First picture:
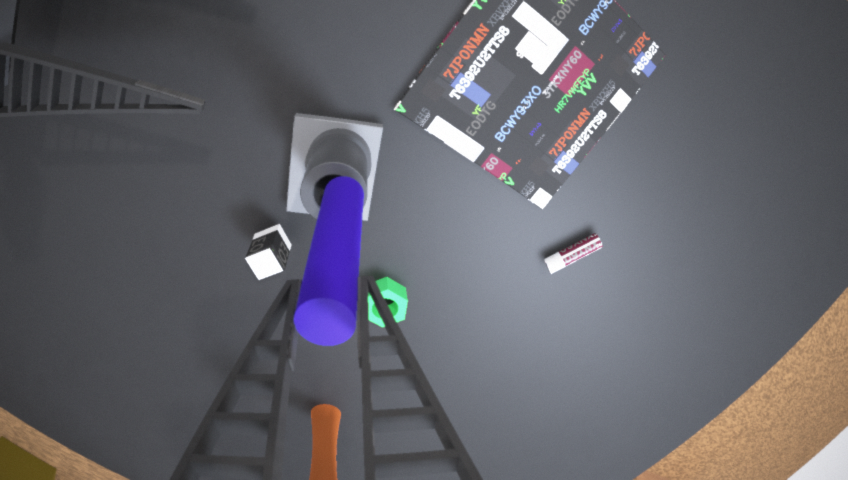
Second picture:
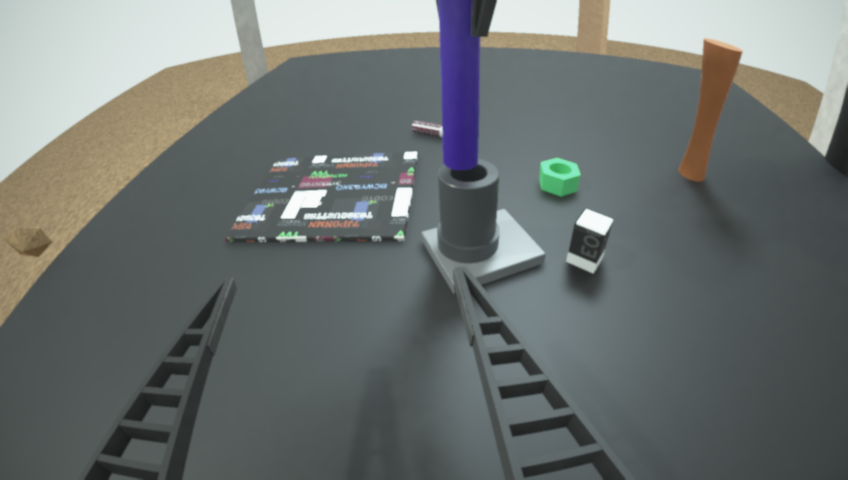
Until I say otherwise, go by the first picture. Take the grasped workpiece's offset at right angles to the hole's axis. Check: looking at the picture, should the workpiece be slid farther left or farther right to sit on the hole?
Farther left

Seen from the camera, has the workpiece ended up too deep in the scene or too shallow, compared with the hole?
Too shallow

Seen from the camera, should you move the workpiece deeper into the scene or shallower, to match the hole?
Deeper
